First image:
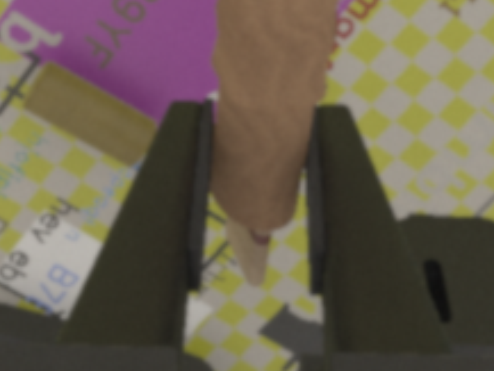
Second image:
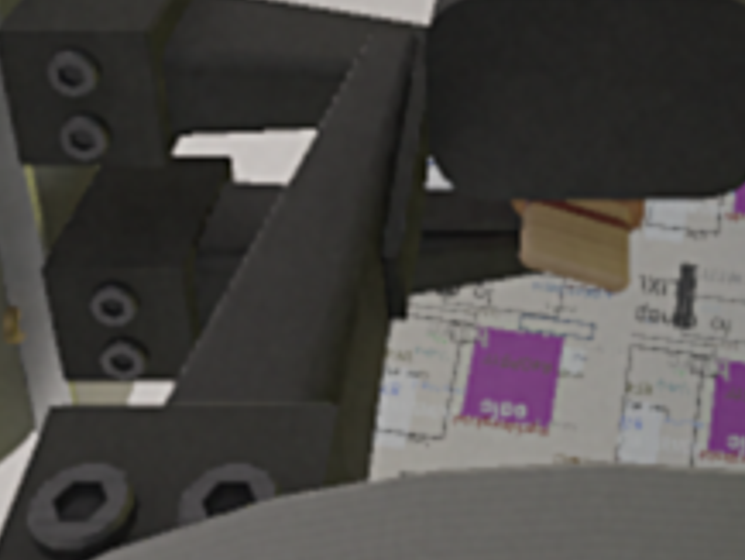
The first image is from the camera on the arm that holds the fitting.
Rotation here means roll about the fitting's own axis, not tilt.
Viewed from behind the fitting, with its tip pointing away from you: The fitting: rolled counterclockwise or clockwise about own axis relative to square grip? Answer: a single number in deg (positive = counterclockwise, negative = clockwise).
21

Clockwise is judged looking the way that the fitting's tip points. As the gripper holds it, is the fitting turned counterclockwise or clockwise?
Counterclockwise

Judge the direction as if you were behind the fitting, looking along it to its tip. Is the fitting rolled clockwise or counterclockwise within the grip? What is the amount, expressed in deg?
Counterclockwise, 21°
